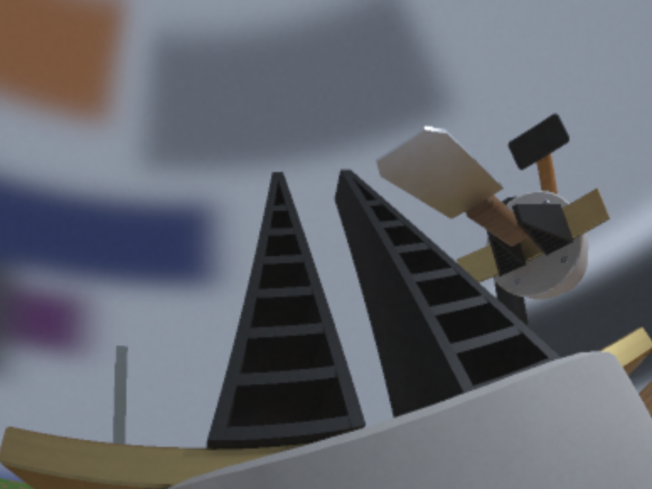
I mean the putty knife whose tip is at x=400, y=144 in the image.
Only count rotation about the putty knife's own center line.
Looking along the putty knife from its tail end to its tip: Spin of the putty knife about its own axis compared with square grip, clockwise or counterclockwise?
Clockwise
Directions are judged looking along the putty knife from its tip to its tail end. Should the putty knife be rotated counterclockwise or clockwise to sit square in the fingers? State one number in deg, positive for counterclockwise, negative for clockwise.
-4
